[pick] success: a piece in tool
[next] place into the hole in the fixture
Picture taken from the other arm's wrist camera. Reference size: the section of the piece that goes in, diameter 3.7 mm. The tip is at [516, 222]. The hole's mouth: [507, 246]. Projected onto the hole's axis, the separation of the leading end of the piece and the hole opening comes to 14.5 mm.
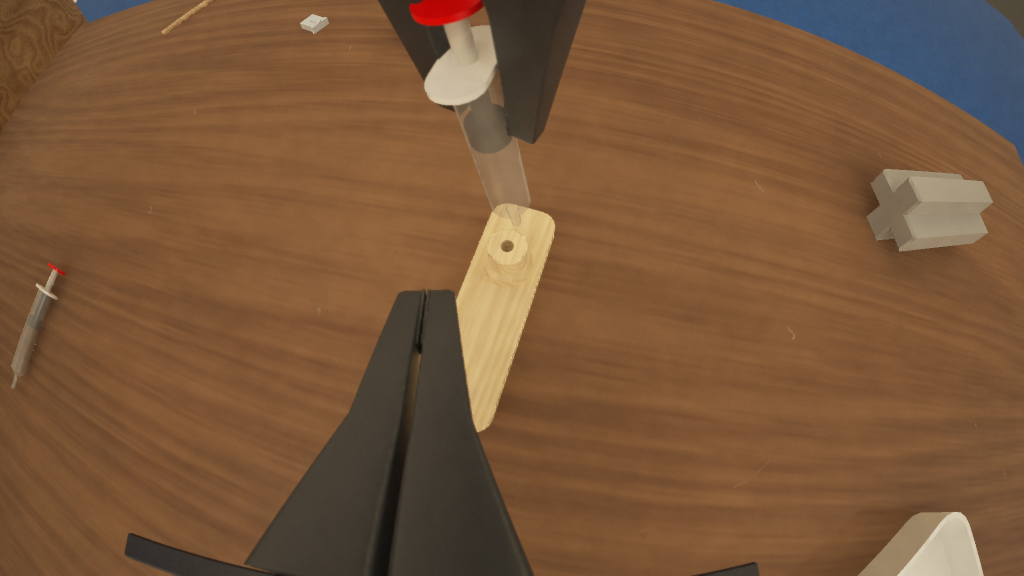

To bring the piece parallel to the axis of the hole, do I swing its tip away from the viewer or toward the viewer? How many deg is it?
0°

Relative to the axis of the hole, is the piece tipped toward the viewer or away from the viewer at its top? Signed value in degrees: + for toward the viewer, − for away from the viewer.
0

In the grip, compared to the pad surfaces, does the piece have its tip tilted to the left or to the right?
Right

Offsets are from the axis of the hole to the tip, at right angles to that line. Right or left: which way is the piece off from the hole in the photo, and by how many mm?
Right, 3.4 mm

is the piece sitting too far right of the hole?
yes

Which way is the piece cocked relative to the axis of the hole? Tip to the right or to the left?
Right

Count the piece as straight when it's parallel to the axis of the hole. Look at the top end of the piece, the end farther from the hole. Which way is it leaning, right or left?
Left

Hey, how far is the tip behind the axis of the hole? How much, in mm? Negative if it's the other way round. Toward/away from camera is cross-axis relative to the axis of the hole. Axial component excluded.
0.4
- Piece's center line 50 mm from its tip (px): [482, 109]
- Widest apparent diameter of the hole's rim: 14 px
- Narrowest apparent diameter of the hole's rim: 12 px
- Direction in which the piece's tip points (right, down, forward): [0.14, 0.37, 0.92]
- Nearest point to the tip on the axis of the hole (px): [505, 224]
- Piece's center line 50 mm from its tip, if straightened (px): [514, 106]
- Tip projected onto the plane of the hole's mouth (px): [517, 244]
